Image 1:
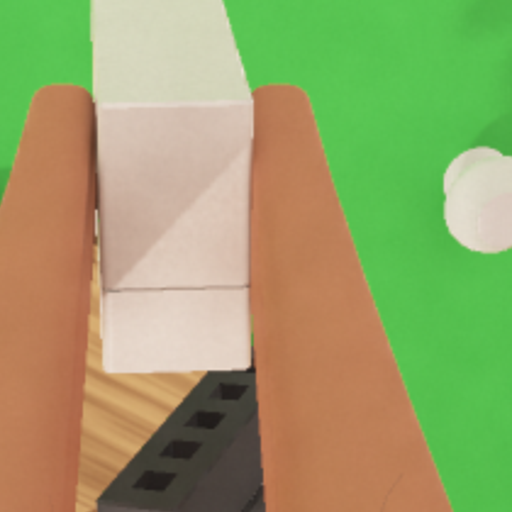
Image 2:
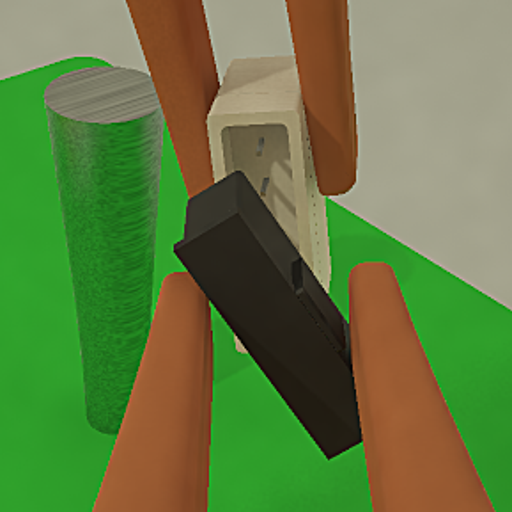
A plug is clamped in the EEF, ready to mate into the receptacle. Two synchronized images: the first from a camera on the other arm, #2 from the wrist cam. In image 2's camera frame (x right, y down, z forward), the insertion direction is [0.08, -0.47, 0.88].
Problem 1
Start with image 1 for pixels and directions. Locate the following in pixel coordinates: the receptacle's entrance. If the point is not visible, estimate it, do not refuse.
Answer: (166, 284)
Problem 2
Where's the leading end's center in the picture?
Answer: (205, 419)
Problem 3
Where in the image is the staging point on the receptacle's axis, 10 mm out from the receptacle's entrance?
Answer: (167, 379)
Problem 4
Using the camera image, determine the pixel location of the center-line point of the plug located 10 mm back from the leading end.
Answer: (217, 509)
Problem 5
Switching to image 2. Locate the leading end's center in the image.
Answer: (282, 282)
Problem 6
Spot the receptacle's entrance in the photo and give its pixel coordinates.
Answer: (266, 237)
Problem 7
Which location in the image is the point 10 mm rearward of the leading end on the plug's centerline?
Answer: (283, 318)
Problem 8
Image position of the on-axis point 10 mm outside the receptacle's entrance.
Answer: (258, 269)
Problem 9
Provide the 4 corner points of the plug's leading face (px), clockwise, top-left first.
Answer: (184, 201), (240, 167), (373, 359), (320, 389)
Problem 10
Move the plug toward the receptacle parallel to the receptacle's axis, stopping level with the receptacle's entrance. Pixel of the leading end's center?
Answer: (291, 235)
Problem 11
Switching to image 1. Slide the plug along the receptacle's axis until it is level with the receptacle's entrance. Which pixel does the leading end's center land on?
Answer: (205, 283)
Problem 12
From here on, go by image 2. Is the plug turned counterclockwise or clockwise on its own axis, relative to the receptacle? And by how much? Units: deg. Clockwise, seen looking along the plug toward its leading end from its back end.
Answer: 27° counterclockwise
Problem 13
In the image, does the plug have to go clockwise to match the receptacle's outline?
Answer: Yes.
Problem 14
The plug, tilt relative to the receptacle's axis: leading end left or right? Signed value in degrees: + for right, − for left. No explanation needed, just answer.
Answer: -6
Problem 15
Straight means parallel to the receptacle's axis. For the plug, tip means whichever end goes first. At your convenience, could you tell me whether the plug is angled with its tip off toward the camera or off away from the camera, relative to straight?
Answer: Away
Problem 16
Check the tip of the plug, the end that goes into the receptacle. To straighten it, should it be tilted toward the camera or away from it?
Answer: Toward the camera
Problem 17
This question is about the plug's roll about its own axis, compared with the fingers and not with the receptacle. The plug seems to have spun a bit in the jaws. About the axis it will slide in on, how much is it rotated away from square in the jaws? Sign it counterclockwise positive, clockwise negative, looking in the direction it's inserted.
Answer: 30°
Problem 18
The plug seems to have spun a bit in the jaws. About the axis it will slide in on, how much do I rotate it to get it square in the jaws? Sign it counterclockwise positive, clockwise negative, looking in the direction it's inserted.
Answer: -30°
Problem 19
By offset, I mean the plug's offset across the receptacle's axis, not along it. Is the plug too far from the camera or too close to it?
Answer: Too close to the camera, by 1 mm.
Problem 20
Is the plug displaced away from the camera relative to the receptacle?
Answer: No
